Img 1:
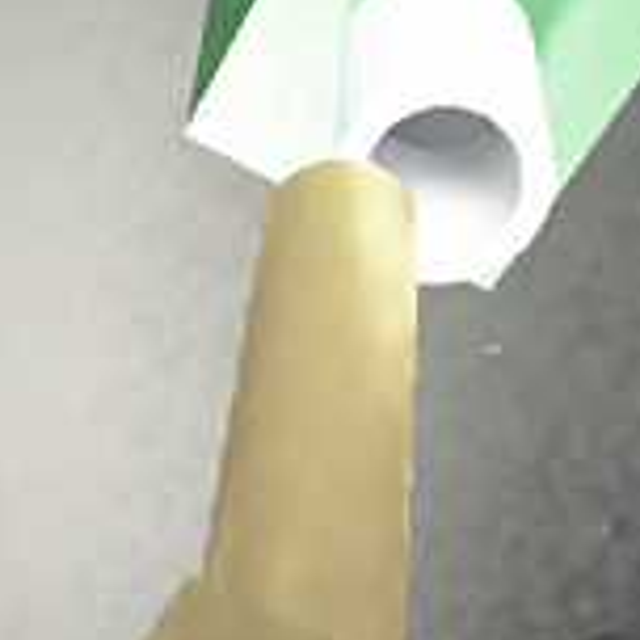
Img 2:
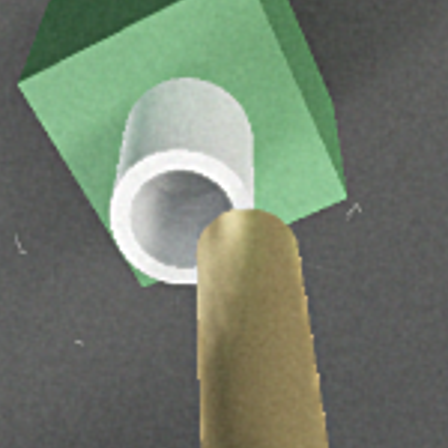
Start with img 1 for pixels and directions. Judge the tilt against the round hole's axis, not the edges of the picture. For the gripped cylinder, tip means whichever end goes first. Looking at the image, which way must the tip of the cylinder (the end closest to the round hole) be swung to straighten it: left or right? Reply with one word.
left
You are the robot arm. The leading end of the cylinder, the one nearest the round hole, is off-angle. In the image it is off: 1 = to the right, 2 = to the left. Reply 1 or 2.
1
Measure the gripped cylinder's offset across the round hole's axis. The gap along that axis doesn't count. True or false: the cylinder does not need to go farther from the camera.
True
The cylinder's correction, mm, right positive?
7.3 mm
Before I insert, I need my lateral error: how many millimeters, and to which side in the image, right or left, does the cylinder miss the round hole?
7.3 mm, left
